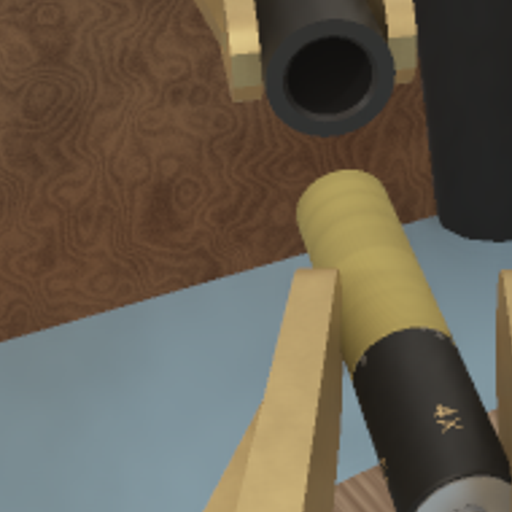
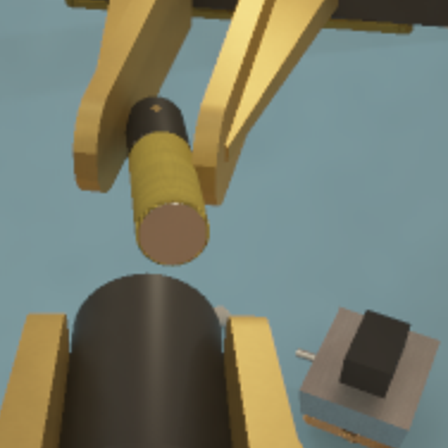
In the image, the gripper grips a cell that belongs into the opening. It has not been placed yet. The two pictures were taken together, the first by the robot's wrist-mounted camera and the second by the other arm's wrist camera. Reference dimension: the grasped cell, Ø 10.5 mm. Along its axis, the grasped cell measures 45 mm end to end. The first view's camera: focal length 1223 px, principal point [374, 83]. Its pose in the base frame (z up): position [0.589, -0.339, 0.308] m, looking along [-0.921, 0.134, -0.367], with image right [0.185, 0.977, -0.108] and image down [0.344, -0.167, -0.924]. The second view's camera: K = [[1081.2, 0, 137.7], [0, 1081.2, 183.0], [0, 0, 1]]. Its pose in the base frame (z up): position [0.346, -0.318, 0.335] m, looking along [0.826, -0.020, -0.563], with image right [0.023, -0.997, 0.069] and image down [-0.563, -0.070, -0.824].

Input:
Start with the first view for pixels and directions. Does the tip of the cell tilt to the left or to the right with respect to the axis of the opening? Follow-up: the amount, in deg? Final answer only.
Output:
Left, 2°
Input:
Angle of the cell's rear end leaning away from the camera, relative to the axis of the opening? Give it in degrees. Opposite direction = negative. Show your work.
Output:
If it were straight, the cell would be seen about 35° from end-on
It's seen about 39° from end-on
Its rear end leans 39 - 35 = 4° further from the camera, so its tip points nearer to the camera
Answer: +4
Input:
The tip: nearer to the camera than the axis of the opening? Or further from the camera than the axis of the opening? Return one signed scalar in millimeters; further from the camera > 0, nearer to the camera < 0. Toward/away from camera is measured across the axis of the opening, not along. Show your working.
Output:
The first view: tip at [341, 206], opening at [331, 79]
The second view: tip at [172, 234], opening at [146, 337]
Let g be the gap along the axis, d the offset away from the first view's camera, and s the offset to the right in the first view
s ≈ -3.8 mm
In the first view it looks 13.8 mm out along the axis: 0.48 g + 0.88 d + 0.02 s = 13.8
In the second view it looks 14.2 mm out along the axis: 0.58 g - 0.79 d + 0.2 s = 14.2
Solving: g = 27.1 mm, d = 1.0 mm
Answer: +1.0
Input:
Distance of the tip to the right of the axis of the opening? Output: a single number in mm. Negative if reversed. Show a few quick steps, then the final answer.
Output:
Tip at [341, 206], opening at [331, 79]
Gap along the axis ≈ 27.2 mm
Pushed straight in, it lands at [305, 94]
Its miss has a component of 28.9 px to the left
Scale that way ≈ 7.62 px/mm
Offset = 28.9 / 7.62 = 3.8 mm
Answer: -3.8
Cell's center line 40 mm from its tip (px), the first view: [450, 481]
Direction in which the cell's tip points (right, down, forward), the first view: [-0.26, -0.50, 0.83]
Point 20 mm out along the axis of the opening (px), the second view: [147, 249]
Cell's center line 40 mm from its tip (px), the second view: [155, 131]
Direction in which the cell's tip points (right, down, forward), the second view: [0.05, 0.40, -0.92]
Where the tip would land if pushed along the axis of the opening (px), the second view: [176, 350]
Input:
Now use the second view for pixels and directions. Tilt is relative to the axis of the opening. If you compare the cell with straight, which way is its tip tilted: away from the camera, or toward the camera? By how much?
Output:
Toward the camera, 3 degrees
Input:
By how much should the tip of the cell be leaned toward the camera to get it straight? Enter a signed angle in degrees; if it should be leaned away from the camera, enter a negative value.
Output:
-3°
